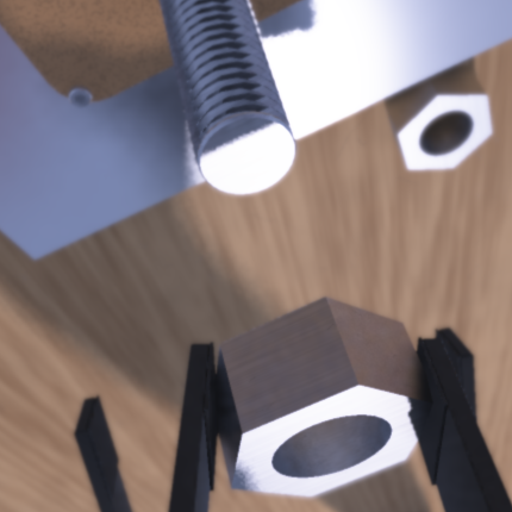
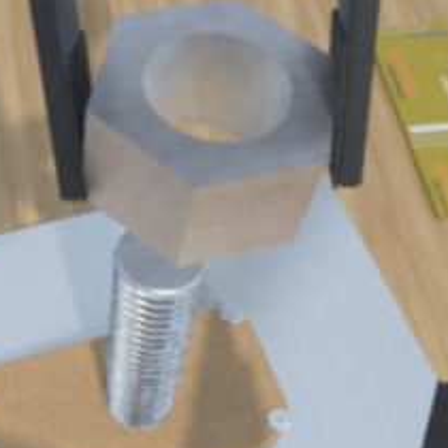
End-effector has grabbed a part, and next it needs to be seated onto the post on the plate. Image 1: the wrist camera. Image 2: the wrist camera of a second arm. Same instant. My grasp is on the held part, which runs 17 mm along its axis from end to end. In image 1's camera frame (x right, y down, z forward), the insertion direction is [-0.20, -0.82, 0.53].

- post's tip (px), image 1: (247, 157)
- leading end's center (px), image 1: (304, 363)
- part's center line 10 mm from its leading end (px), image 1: (320, 411)
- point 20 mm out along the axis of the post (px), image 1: (269, 234)
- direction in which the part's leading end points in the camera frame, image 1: [-0.24, -0.80, 0.55]
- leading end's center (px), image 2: (196, 173)
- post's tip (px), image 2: (162, 253)
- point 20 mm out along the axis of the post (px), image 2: (172, 188)
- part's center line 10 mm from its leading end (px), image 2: (208, 124)
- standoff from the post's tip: 39.3 mm
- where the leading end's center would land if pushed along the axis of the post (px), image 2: (170, 308)
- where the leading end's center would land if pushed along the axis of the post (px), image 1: (259, 205)

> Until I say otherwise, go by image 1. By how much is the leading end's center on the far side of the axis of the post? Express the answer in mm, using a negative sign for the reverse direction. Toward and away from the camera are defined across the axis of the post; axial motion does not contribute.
+13.2

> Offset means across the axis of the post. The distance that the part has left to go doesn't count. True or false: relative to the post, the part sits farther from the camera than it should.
True

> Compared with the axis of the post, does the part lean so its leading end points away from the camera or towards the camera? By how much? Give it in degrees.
1° away
